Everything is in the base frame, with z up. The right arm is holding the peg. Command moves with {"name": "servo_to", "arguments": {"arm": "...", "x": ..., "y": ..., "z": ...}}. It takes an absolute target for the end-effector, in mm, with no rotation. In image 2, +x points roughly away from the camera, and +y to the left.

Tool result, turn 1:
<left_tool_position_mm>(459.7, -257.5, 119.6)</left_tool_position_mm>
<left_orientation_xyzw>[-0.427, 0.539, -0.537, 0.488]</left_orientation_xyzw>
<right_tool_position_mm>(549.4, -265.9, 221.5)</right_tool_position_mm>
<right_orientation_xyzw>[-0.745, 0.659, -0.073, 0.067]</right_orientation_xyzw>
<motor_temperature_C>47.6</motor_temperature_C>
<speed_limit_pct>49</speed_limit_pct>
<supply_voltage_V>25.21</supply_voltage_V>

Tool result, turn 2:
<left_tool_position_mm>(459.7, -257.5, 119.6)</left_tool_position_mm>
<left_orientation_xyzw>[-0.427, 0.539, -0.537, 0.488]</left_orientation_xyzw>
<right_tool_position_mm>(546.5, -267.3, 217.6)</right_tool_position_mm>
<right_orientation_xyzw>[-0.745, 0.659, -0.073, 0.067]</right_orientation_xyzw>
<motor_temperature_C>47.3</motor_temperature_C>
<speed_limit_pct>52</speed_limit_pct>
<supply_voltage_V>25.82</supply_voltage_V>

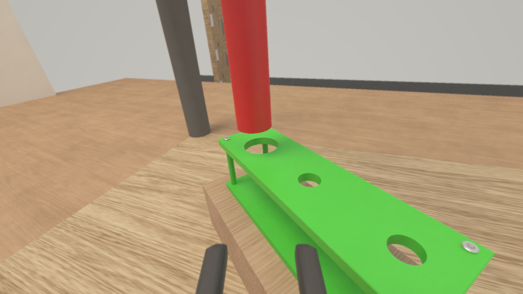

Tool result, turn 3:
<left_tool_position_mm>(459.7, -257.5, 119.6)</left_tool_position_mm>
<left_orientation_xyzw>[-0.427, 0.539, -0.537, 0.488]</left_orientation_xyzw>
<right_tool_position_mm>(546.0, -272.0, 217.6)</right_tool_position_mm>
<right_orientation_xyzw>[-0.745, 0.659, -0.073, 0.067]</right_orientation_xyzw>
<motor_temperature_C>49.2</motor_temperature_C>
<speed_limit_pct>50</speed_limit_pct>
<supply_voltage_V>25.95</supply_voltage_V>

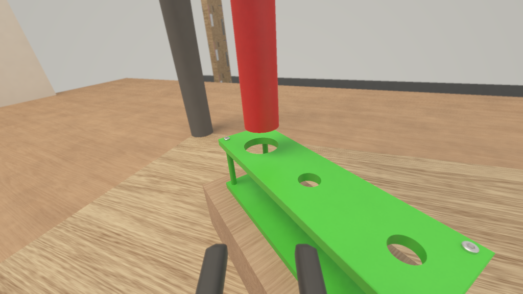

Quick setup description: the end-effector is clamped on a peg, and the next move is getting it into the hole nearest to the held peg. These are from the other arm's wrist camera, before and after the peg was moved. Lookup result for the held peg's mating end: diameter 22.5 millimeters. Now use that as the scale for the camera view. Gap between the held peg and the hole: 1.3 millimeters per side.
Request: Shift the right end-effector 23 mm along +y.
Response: {"name": "servo_to", "arguments": {"arm": "right", "x": 546.0, "y": -249.0, "z": 217.6}}

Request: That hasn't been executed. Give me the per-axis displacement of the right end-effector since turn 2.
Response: (-0.5, -4.7, 0.0)
